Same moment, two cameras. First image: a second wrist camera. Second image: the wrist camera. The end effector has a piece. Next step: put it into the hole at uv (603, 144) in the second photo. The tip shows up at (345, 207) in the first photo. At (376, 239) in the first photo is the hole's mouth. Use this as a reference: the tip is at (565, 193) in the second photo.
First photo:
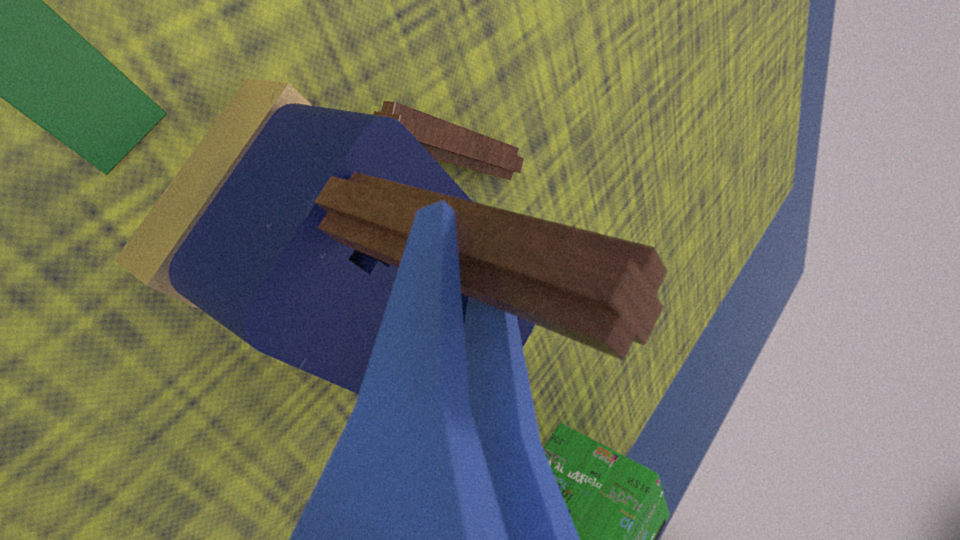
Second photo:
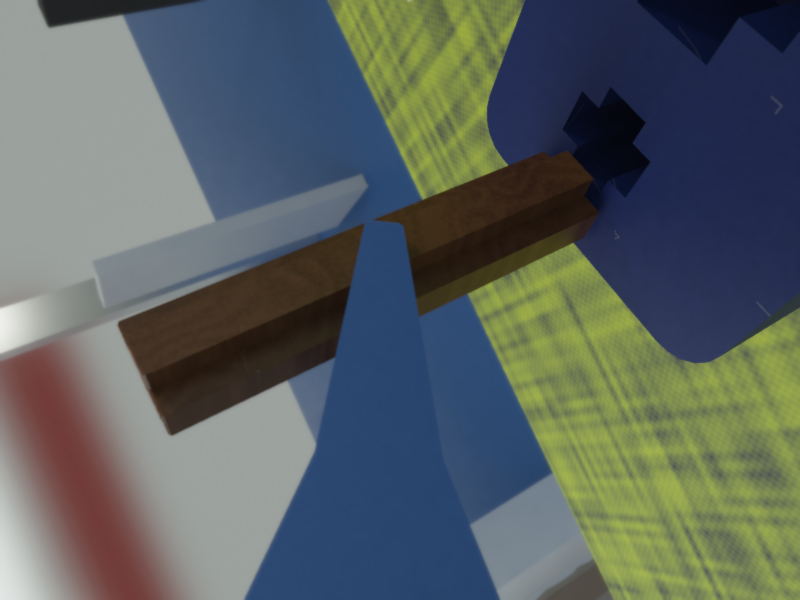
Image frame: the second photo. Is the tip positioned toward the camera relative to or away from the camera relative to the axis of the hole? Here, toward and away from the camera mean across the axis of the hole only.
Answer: Away

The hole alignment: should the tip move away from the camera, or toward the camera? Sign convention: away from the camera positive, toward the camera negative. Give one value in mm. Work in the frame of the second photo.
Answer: -11.3

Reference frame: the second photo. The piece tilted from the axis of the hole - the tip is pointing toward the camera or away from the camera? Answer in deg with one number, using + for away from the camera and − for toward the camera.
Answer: -2

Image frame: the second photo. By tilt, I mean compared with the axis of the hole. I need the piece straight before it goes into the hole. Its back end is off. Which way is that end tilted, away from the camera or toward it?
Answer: Away from the camera.

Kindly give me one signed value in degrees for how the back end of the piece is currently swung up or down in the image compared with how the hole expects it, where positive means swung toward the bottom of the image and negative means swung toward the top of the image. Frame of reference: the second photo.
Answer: +2°

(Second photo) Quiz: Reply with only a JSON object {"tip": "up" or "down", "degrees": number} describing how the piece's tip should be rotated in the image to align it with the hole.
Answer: {"tip": "down", "degrees": 2}

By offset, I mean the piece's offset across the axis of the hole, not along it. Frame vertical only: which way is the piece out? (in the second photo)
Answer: Toward the bottom

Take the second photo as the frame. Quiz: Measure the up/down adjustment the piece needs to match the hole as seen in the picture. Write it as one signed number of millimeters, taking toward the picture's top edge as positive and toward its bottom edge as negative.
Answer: +5.2 mm
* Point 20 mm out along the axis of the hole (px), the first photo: (434, 260)
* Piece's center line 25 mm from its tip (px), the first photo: (418, 231)
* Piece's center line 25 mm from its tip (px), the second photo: (445, 246)
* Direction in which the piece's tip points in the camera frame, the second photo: [0.84, -0.39, 0.39]
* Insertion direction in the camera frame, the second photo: [0.84, -0.36, 0.42]
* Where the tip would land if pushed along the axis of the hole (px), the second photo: (567, 193)
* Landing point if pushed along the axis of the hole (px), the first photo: (344, 206)

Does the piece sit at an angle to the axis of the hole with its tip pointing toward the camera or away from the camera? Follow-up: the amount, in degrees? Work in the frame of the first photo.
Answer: 2 degrees away
